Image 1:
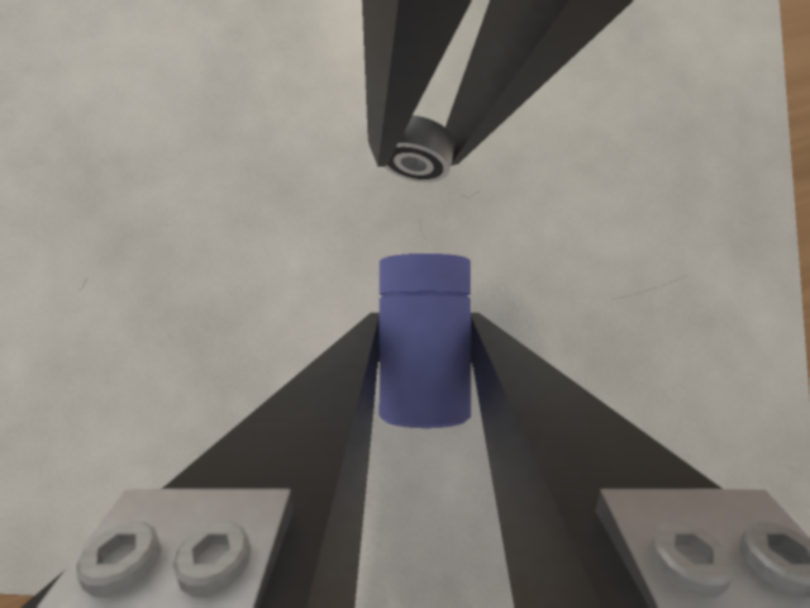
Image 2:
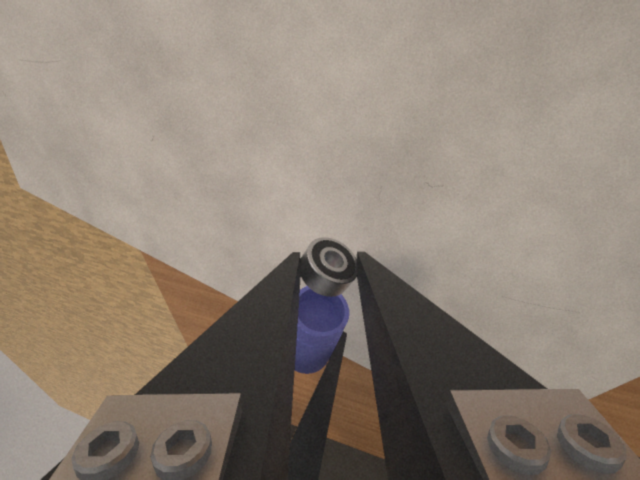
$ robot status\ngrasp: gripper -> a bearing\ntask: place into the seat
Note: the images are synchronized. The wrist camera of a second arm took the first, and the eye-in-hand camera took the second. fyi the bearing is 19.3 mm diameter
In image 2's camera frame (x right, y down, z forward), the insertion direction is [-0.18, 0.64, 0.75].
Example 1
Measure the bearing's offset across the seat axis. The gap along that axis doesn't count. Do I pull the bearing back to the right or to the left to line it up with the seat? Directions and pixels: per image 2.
right
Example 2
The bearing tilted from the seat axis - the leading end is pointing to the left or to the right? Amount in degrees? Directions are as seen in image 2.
13° left
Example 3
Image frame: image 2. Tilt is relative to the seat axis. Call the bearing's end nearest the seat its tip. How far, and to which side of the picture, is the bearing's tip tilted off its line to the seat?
13° to the left
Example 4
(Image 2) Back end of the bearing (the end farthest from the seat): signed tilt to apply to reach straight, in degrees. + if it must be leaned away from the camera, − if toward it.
-6°
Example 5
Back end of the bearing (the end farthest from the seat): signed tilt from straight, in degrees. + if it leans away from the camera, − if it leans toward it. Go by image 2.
6°
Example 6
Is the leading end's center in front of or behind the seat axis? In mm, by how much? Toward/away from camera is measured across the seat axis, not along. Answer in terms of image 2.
1.1 mm in front
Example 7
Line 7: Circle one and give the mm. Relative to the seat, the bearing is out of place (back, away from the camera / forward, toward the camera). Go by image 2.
Forward, toward the camera, 1.1 mm
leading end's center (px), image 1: (413, 164)
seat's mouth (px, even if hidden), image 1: (424, 260)
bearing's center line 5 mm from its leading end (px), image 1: (417, 147)
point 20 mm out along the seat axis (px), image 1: (424, 186)
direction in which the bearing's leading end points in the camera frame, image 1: [-0.21, 0.96, -0.20]
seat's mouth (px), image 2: (320, 308)
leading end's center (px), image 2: (323, 272)
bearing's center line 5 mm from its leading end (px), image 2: (330, 264)
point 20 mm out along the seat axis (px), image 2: (330, 281)
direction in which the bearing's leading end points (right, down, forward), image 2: [-0.42, 0.62, 0.66]
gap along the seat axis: 25.5 mm
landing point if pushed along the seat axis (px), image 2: (312, 308)
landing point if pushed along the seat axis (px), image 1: (413, 259)
